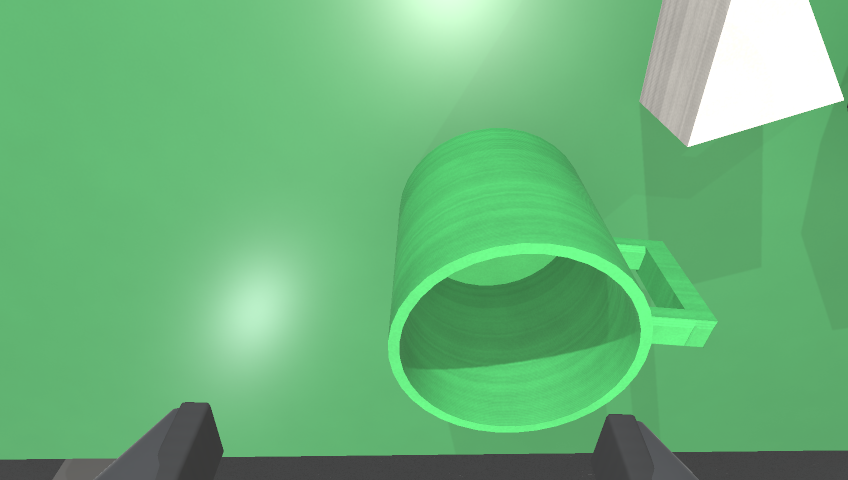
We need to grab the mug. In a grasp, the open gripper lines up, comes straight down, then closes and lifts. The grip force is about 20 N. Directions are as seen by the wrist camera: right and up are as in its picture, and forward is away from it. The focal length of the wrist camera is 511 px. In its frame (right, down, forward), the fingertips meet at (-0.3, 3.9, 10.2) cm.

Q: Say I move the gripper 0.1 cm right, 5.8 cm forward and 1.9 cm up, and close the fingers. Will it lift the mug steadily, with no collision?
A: Yes

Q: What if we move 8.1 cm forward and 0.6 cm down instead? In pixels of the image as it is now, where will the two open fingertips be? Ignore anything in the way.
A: (309, 362) and (521, 368)

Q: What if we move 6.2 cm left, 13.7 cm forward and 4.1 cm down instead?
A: (202, 408) and (365, 412)
